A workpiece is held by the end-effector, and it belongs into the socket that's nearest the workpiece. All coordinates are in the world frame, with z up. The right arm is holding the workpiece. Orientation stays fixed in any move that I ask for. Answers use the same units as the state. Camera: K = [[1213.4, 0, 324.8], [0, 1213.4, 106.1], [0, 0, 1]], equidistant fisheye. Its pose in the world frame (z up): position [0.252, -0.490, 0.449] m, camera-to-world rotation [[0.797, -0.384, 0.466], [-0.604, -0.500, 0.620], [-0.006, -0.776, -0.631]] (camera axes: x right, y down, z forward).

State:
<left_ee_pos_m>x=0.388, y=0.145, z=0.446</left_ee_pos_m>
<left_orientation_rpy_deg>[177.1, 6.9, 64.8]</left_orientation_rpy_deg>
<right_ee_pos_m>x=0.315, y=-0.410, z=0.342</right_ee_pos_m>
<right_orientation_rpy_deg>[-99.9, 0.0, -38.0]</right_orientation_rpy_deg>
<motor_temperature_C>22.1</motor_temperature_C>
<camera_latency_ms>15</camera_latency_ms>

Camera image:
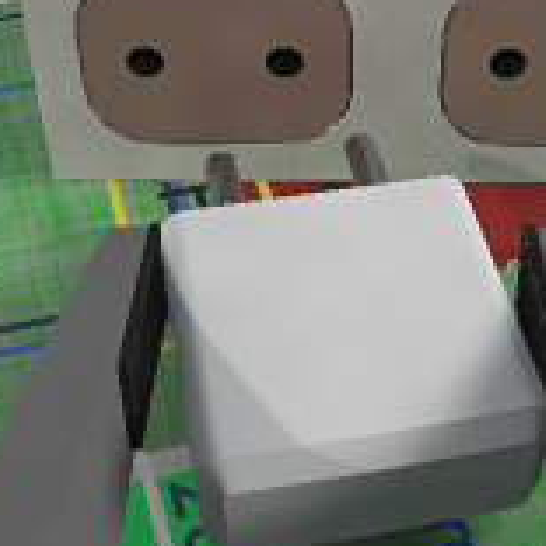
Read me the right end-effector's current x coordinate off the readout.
0.315

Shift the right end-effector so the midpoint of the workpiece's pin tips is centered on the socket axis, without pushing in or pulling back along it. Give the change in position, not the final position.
x=-0.008, y=0.006, z=0.009
